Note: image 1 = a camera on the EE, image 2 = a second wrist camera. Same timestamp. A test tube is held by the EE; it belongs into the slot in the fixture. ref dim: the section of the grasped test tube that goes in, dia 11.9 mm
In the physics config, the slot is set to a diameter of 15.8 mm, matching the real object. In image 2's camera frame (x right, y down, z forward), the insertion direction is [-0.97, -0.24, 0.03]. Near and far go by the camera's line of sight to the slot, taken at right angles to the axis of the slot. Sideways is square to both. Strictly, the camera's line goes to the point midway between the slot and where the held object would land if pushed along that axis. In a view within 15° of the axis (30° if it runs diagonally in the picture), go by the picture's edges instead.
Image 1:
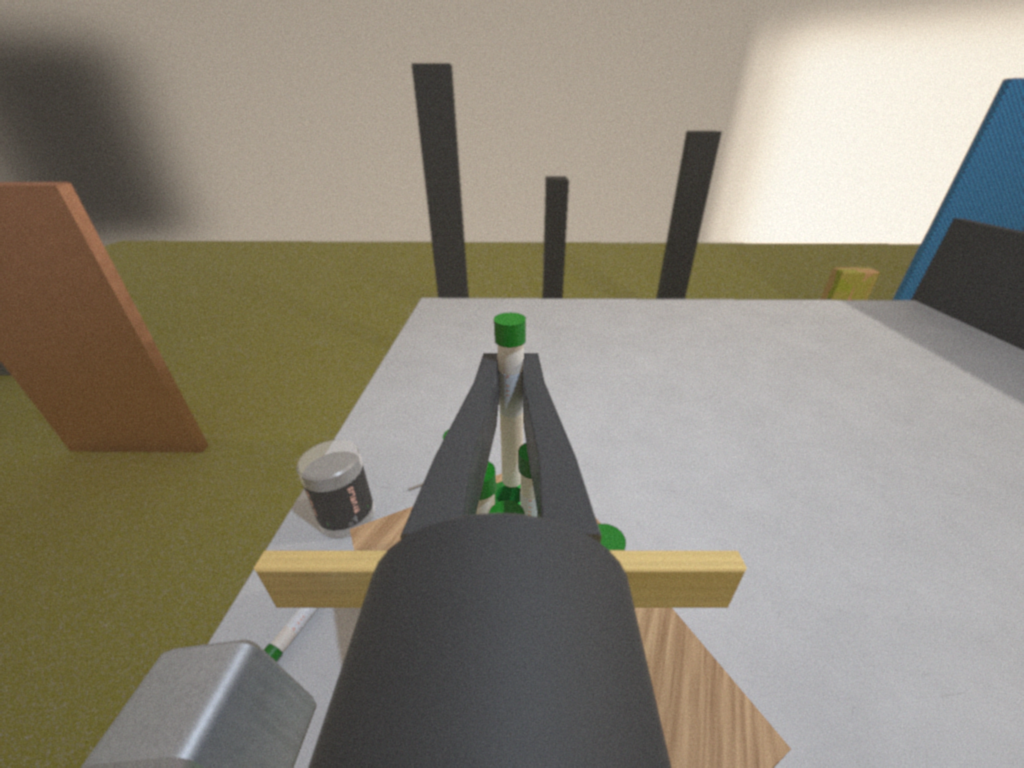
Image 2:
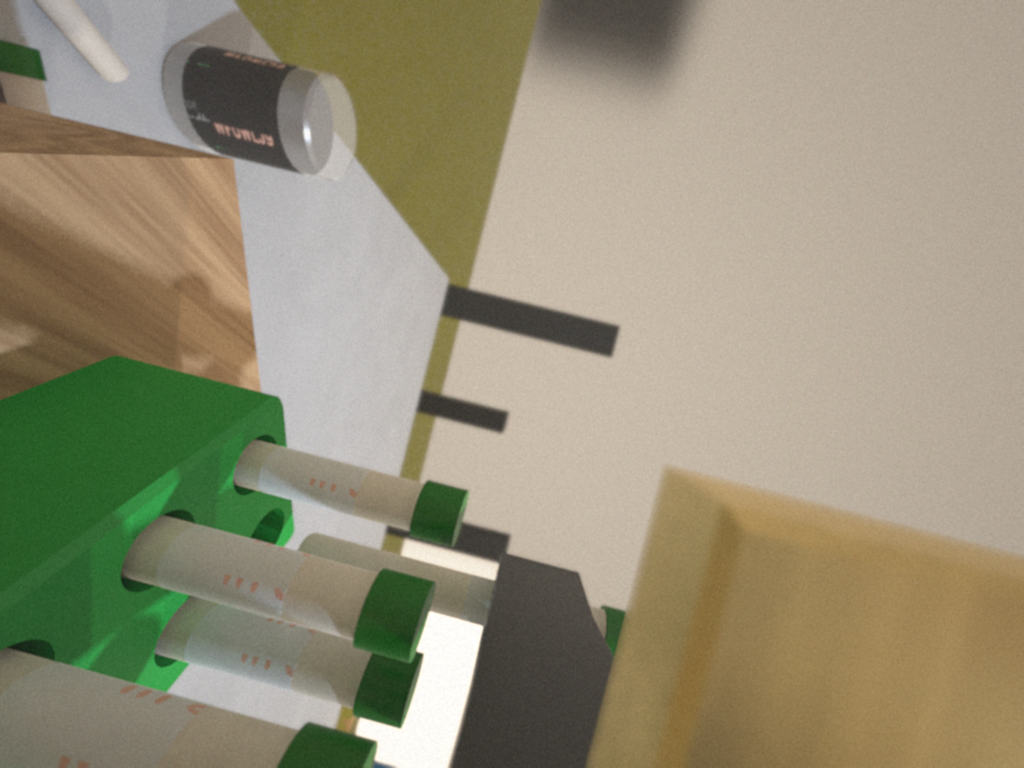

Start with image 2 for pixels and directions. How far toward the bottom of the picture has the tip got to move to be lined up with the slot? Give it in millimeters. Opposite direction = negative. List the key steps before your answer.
Tip at (304, 552), slot at (266, 535)
Gap along the axis ≈ 11.8 mm
Pushed straight in, it lands at (265, 542)
Its miss has a component of 6.6 px toward the bottom of the picture
Scale that way ≈ 4.0 px/mm
Offset = 6.6 / 4.0 = 1.6 mm
Answer: -1.6
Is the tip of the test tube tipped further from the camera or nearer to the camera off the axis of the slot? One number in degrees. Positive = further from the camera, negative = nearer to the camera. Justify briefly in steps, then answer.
If it were straight, the test tube would be seen about 69° from end-on
It's seen about 68° from end-on
Its back end leans 69 - 68 = 1° nearer to the camera, so its tip points further from the camera
Answer: 1
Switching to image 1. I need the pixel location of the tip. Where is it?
(512, 480)
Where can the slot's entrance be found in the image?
(509, 494)
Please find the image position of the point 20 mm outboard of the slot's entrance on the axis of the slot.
(508, 469)
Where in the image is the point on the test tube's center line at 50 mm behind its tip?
(511, 407)
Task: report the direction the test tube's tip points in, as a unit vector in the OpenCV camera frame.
[0.00, 0.84, 0.54]
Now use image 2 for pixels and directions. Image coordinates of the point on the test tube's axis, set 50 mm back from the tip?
(472, 598)
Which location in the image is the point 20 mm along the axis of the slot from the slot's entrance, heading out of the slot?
(333, 553)
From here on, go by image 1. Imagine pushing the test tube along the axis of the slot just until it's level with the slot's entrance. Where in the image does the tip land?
(512, 494)
